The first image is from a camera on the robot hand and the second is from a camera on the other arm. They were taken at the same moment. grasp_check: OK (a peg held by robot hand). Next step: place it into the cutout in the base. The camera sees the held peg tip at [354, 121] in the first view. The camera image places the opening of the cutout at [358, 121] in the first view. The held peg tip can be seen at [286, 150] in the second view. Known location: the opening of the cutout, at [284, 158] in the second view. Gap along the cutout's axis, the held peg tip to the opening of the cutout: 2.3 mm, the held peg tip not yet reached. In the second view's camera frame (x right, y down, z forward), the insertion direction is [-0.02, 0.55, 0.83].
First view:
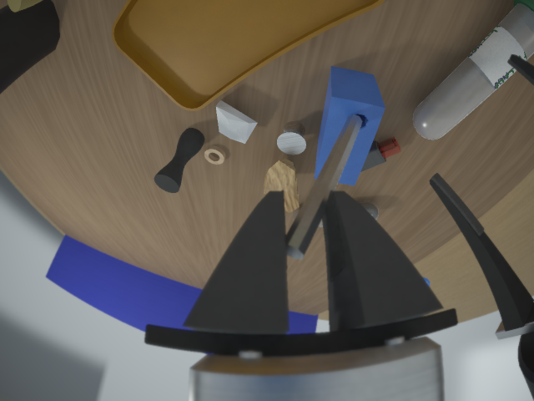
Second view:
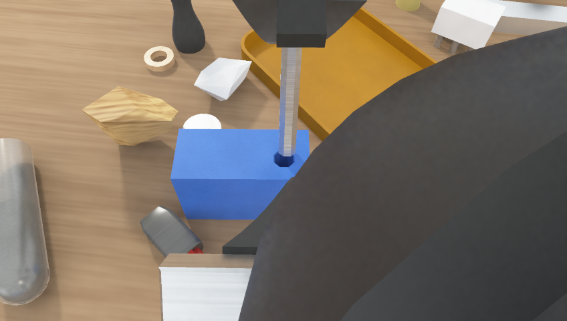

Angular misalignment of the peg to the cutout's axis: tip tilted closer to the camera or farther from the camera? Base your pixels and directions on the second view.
closer

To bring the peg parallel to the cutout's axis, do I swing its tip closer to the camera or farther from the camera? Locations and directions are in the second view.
farther

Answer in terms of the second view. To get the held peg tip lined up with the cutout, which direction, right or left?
left

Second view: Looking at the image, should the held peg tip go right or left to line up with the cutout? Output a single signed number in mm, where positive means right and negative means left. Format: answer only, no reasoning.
-1
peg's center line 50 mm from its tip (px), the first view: [325, 184]
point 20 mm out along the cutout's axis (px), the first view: [361, 145]
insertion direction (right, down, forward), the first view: [0.20, -0.80, 0.57]
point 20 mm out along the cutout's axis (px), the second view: [285, 133]
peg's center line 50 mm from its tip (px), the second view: [291, 53]
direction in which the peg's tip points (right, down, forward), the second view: [-0.03, 0.76, 0.64]
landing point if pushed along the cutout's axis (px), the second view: [286, 153]
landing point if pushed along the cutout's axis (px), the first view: [354, 118]

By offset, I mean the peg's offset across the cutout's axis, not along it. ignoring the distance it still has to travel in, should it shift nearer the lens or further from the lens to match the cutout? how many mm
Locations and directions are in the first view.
further from the lens, 2 mm

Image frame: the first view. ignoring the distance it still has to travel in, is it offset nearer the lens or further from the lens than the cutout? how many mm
nearer the lens, 2 mm
